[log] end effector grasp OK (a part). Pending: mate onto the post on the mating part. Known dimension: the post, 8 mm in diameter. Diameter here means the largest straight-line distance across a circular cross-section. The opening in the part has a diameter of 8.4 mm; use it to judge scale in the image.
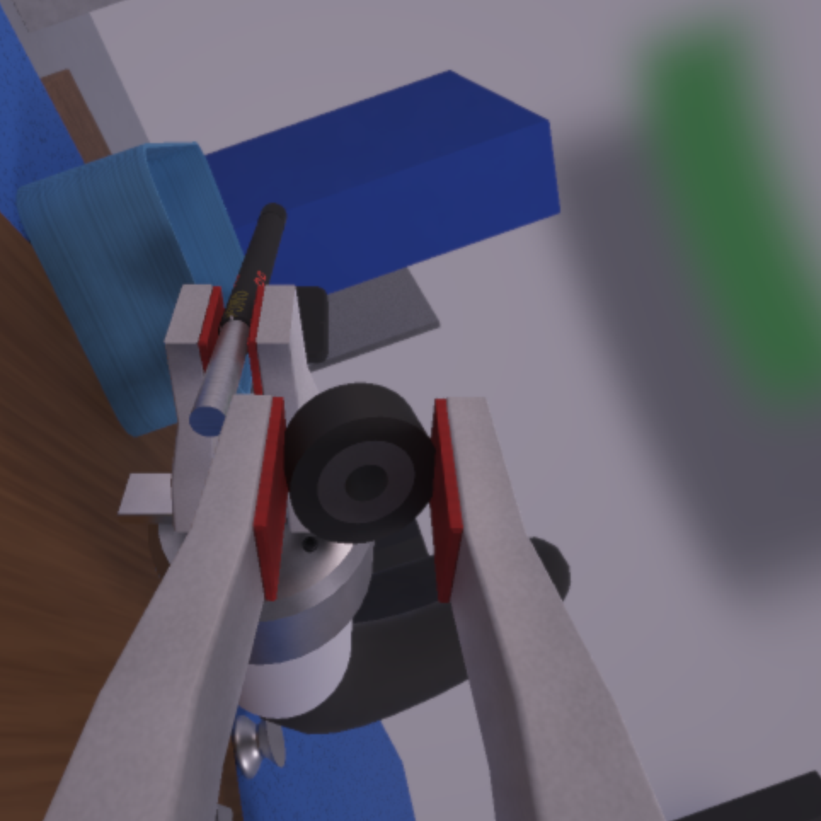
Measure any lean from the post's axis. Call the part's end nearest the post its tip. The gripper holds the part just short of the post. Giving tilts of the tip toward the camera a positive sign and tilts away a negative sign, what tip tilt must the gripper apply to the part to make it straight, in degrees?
+7°

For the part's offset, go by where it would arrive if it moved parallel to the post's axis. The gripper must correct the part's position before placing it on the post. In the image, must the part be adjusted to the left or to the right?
To the left

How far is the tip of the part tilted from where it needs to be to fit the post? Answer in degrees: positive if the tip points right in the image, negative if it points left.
-12°

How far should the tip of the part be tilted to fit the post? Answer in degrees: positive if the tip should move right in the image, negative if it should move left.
+12°

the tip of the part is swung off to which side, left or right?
left
